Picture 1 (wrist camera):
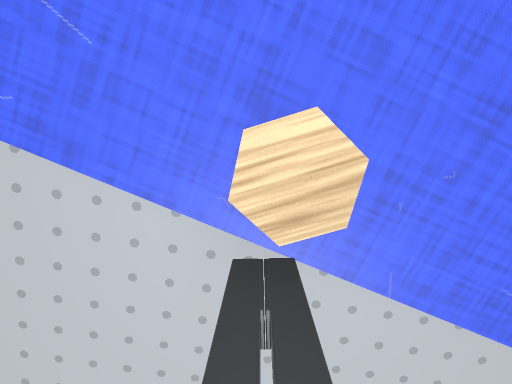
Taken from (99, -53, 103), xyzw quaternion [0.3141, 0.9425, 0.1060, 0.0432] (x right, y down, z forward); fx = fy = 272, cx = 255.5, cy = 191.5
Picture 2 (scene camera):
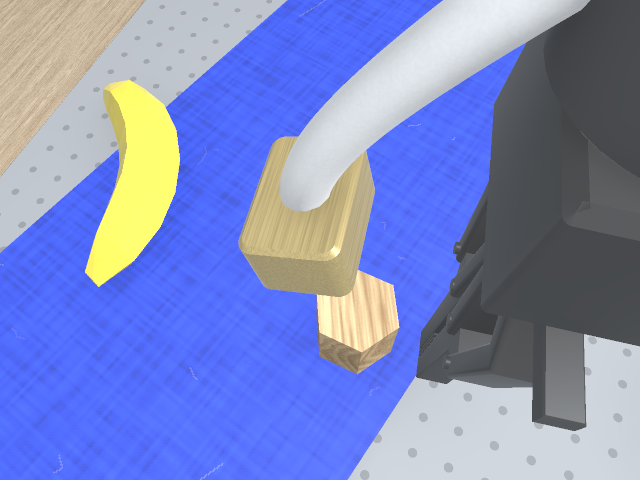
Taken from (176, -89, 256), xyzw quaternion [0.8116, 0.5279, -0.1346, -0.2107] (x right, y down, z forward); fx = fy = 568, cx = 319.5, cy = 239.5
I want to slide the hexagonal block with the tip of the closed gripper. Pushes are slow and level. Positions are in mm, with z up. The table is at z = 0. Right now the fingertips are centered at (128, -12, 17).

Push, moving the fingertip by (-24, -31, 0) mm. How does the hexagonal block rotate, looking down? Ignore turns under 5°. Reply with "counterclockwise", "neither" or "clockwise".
clockwise

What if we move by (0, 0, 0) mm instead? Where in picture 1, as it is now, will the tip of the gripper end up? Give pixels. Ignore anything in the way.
(263, 274)

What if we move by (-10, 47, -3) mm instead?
(357, 344)

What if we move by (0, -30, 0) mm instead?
(210, 210)

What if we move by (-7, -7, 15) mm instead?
(268, 271)

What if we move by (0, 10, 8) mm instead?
(281, 309)

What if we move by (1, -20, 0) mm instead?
(225, 234)
